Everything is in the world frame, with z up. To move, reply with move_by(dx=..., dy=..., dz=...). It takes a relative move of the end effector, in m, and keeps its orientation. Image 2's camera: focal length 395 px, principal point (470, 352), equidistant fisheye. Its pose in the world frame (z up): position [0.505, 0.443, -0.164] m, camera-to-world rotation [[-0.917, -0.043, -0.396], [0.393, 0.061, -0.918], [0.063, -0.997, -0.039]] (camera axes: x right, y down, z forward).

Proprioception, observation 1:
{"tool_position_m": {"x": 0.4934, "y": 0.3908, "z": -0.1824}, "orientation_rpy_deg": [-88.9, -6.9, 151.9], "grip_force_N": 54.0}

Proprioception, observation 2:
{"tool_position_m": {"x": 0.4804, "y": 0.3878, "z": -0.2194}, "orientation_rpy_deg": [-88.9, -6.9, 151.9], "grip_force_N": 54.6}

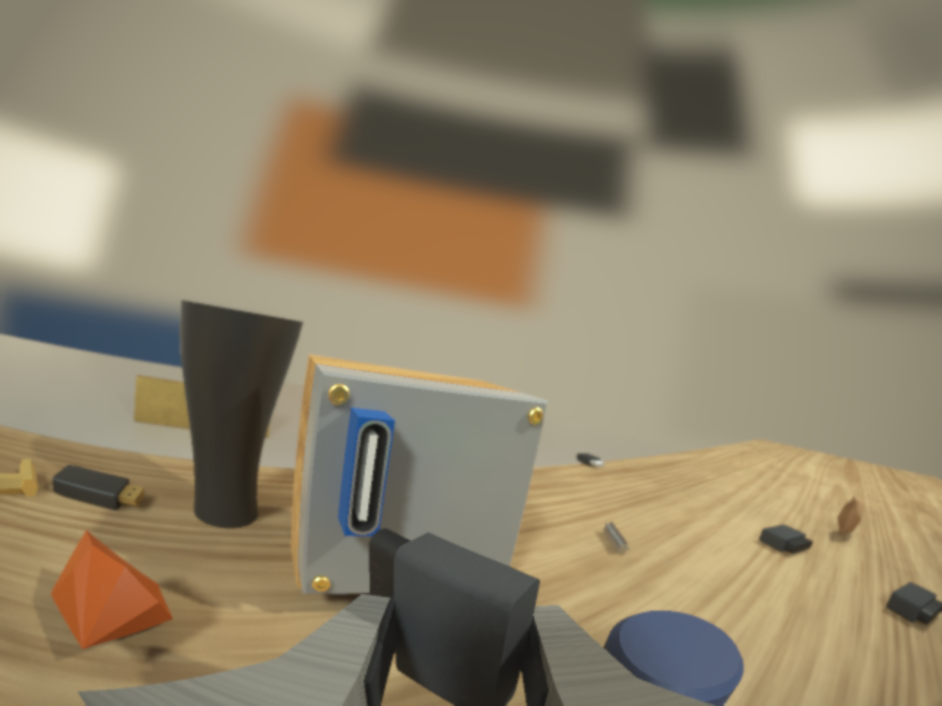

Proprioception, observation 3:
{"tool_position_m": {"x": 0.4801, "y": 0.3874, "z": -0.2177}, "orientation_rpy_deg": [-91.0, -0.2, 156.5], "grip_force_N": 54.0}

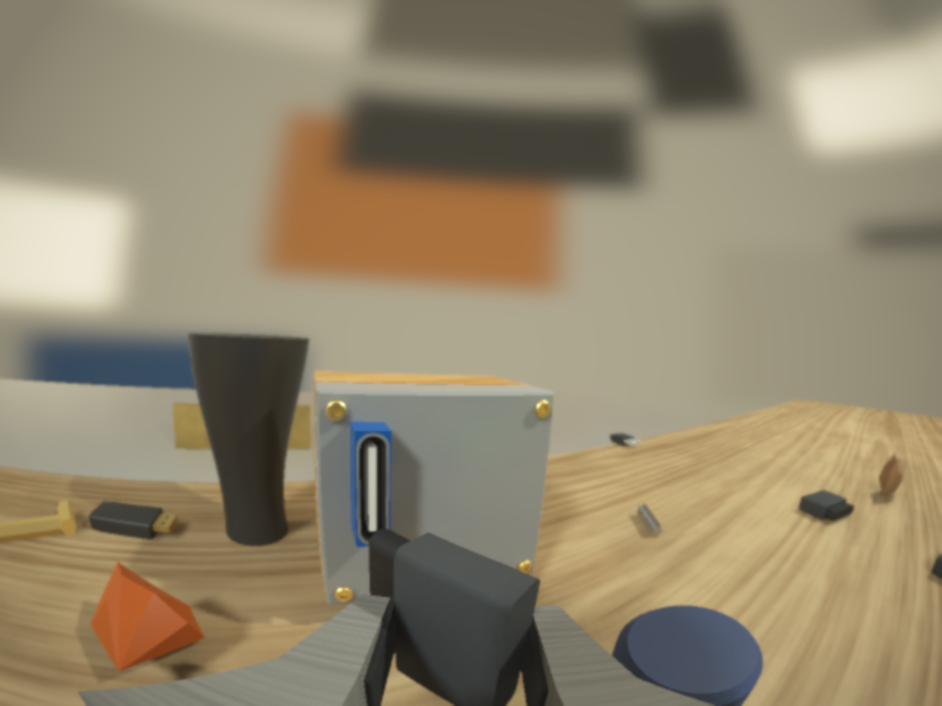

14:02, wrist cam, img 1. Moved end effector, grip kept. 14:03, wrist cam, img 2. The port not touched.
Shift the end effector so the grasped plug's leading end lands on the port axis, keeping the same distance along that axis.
move_by(dx=-0.0036, dy=0.0000, dz=0.0110)
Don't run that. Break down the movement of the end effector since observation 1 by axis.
{"x": -0.0133, "y": -0.0034, "z": -0.0353}
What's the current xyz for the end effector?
{"x": 0.4801, "y": 0.3874, "z": -0.2177}
